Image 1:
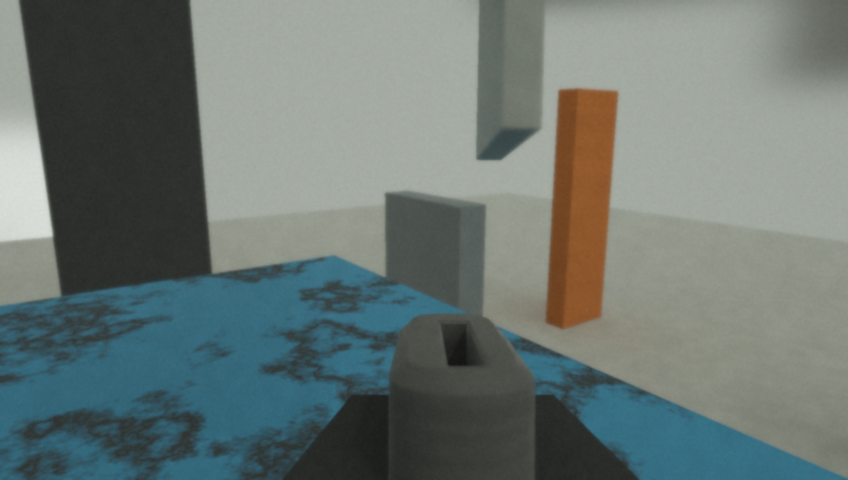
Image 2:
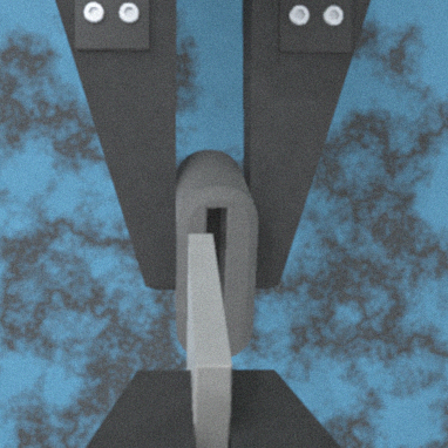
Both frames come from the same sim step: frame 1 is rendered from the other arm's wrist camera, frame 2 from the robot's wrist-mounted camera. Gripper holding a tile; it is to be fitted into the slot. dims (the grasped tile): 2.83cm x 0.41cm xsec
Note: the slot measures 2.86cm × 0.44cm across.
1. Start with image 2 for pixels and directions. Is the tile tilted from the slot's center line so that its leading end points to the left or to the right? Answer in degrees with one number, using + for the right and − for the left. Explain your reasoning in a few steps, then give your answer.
Leading end at x=199, y=308
30 mm back along its center line: x=207, y=425
If it were straight, that would be at x=211, y=428
The difference has a component of 3.5 px to the left
At about 7.75 px/mm, that's 3.5 / 7.75 = 0.5 mm
Its back end leans asin(0.5 / 30) = 1° that way, so its leading end points to the right
Answer: 1

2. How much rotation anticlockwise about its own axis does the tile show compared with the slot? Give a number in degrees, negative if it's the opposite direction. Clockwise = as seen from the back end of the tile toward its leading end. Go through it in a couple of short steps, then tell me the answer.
Across its leading end, its midline runs from x=187, y=308 to x=210, y=308
Matched to the slot, that would run from x=187, y=308 to x=210, y=308
So it's rolled about 0°
Answer: 0

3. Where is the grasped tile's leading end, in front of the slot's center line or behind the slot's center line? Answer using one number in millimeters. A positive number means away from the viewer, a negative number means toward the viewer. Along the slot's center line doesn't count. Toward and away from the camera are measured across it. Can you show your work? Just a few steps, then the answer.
Image 2: leading end at x=199, y=308, slot at x=215, y=269
Image 1: leading end at x=501, y=148, slot at x=459, y=339
Let g be the gap along the axis, d the offset away from image 2's camera, and s the offset to the right in image 2
s ≈ -4.3 mm
In image 2 it looks 6.1 mm out along the axis: 0.46 g + 0.89 d + 0.03 s = 6.1
In image 1 it looks 24.4 mm out along the axis: 0.98 g + 0.2 d - 0.04 s = 24.4
Solving: g = 26.0 mm, d = -6.5 mm
Answer: -6.5

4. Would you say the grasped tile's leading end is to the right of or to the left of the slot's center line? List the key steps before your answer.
Leading end at x=199, y=308, slot at x=215, y=269
Gap along the axis ≈ 26.1 mm
Pushed straight in, it lands at x=192, y=245
Its miss has a component of 19.6 px to the left
Scale that way ≈ 4.6 px/mm
Offset = 19.6 / 4.6 = 4.3 mm
Answer: Left
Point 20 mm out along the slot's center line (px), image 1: x=459, y=197
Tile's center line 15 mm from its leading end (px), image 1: x=504, y=31
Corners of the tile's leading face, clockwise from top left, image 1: x=502, y=129, x=541, y=130, x=501, y=160, x=475, y=160
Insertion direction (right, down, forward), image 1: [0.00, 1.00, 0.02]
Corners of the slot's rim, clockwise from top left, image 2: x=207, y=208, x=227, y=208, x=223, y=327, x=204, y=327
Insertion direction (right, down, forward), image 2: [-0.05, -0.29, 0.96]
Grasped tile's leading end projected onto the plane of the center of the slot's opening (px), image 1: x=501, y=348
